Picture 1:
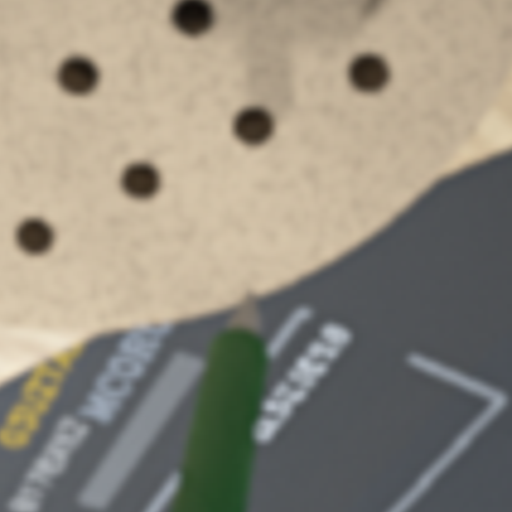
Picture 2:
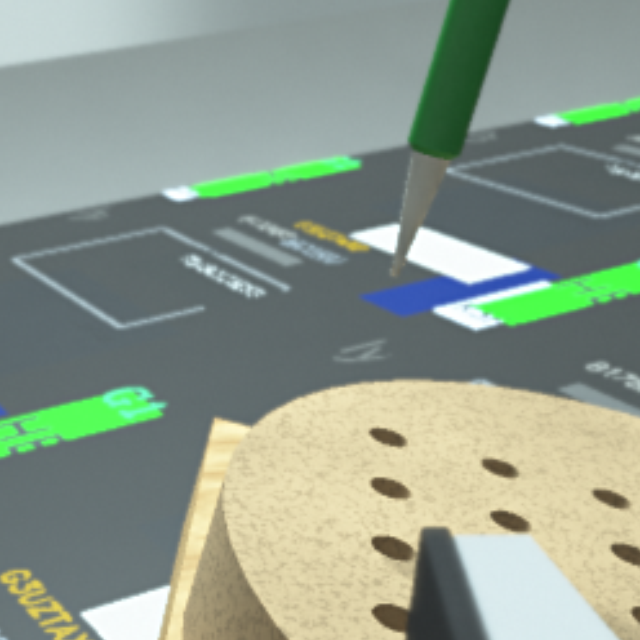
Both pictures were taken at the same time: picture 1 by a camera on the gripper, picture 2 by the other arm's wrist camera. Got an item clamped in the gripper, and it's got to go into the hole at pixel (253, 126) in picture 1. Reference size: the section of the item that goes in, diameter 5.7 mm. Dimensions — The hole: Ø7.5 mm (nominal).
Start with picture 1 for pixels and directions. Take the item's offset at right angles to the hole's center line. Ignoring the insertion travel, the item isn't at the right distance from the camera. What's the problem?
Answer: It's too far from the camera.

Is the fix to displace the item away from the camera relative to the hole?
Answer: No

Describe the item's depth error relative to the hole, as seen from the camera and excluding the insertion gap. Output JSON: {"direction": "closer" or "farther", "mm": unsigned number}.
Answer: {"direction": "farther", "mm": 15.2}

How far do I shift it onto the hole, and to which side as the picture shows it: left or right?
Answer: 2.6 mm to the right

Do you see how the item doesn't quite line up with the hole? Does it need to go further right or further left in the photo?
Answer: It needs to go further right.

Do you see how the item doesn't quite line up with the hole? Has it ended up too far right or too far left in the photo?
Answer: It's ended up too far left.

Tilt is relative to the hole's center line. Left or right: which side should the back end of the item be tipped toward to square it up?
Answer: Right

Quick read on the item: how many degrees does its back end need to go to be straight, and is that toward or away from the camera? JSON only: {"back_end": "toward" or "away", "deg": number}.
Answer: {"back_end": "toward", "deg": 3}

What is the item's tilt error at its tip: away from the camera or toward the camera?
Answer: The tip is off by 3° toward the camera.

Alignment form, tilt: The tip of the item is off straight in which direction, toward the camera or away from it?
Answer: The tip is off straight by 3° toward the camera.
